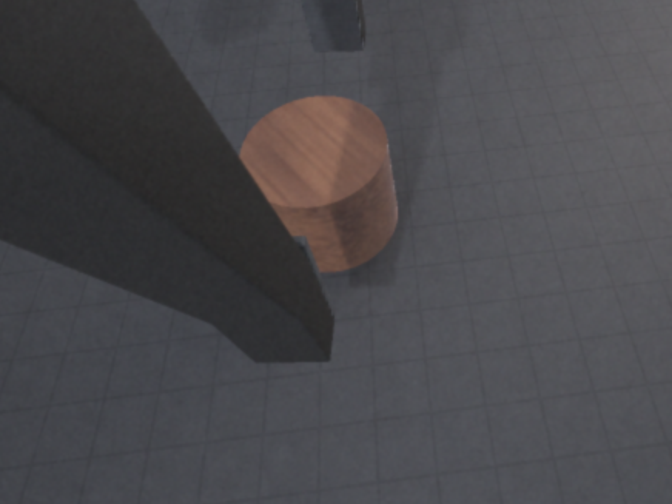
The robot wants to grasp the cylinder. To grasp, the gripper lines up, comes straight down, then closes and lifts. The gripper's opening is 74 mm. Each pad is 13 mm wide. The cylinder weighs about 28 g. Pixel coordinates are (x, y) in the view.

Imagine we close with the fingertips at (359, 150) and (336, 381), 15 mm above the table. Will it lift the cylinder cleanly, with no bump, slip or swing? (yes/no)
no
